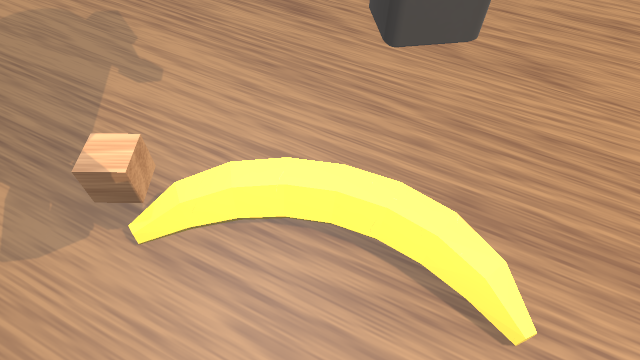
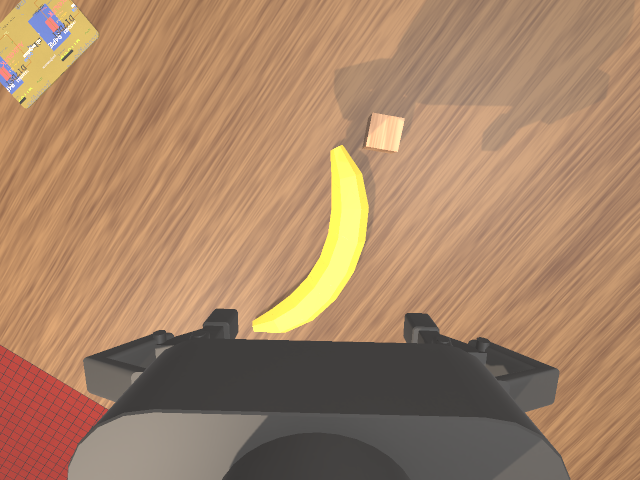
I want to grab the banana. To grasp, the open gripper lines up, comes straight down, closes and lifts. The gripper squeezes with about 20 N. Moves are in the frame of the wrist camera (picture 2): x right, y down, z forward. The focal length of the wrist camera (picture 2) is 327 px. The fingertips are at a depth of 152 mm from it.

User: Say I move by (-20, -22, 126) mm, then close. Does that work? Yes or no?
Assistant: No

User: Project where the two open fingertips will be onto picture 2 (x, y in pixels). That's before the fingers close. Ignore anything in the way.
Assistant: (251, 259) and (342, 261)
